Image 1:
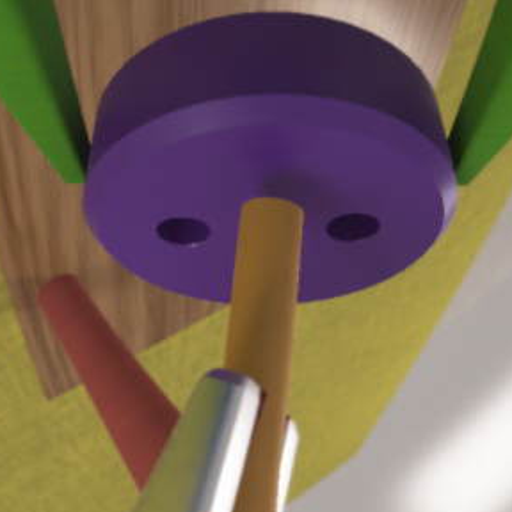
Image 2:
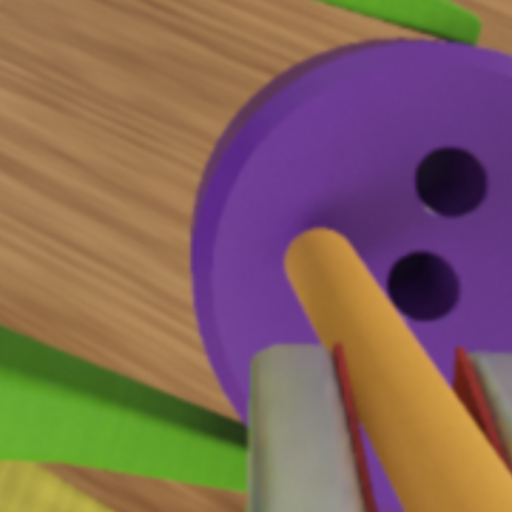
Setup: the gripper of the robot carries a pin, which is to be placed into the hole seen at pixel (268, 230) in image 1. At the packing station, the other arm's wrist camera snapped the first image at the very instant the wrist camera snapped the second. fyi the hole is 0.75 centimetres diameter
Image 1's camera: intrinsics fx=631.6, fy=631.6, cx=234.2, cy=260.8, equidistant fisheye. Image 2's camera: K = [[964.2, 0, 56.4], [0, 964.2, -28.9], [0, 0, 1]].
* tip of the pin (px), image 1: (272, 211)
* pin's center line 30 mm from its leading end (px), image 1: (245, 476)
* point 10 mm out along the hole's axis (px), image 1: (270, 297)
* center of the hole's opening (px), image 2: (423, 287)
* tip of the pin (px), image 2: (319, 262)
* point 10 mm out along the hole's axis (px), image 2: (449, 317)
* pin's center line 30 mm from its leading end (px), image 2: (419, 430)
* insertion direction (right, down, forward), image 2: [0.13, 0.03, 0.99]
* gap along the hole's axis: 4 mm
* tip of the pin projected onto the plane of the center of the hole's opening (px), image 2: (313, 251)
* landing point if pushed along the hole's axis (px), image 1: (271, 180)
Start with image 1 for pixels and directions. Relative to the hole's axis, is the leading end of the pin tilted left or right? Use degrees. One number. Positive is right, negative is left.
6.6
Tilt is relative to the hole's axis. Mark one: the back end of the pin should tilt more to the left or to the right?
right
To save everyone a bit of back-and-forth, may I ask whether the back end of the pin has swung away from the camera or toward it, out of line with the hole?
Away
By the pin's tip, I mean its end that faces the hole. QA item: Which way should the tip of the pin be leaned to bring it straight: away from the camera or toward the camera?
The tip should be leaned 7.6° away from the camera.
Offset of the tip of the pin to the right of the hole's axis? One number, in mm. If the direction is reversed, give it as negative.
1
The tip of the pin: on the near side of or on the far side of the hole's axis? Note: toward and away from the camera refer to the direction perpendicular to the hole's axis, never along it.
near side
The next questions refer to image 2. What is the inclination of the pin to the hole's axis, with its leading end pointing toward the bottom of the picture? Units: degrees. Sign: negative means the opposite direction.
-8.3
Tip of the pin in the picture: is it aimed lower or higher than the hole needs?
higher
